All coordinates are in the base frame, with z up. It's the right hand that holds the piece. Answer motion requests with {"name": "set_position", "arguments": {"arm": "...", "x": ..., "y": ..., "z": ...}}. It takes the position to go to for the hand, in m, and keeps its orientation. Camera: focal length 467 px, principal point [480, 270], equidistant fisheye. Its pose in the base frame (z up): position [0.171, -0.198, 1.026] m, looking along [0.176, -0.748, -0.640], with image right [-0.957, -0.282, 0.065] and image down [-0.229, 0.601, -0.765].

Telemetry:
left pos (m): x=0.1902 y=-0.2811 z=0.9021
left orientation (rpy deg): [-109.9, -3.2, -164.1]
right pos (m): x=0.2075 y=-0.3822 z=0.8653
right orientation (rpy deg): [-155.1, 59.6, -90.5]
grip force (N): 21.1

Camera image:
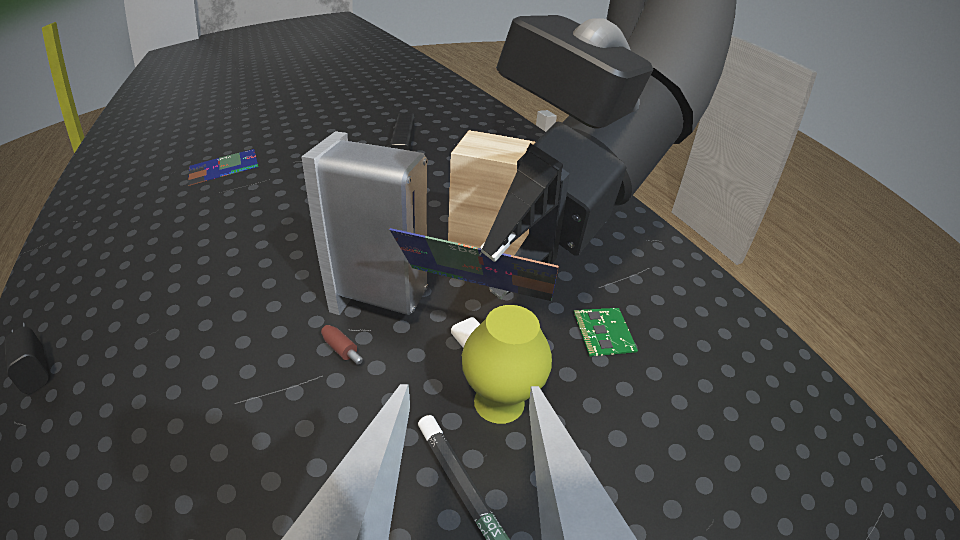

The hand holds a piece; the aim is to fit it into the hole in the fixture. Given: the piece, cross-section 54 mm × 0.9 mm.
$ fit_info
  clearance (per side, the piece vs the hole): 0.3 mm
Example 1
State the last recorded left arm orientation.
[-109.9, -3.2, -164.1]
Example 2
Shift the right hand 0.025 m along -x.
{"name": "set_position", "arguments": {"arm": "right", "x": 0.1825, "y": -0.3822, "z": 0.8653}}
